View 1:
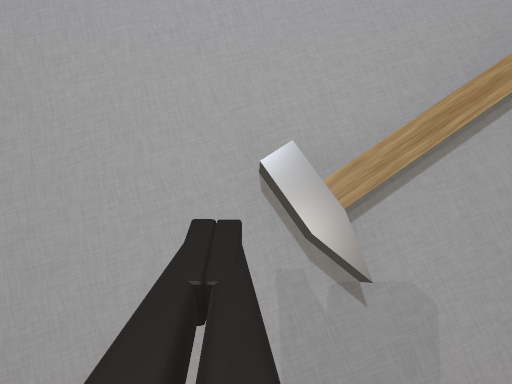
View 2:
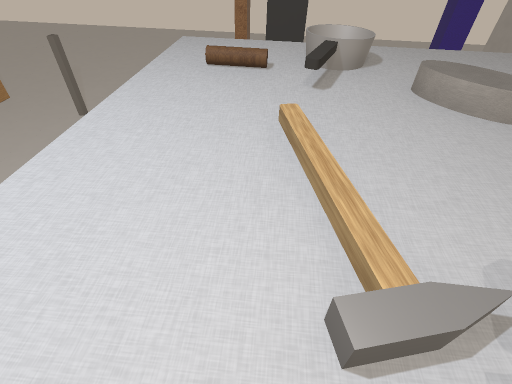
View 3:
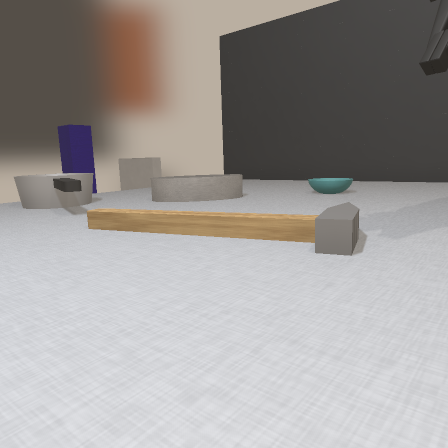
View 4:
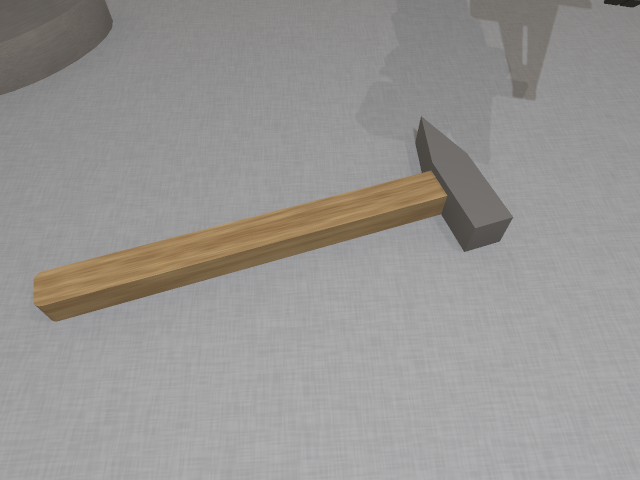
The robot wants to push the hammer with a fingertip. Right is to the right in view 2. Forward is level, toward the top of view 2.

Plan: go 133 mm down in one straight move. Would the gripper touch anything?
Yes.
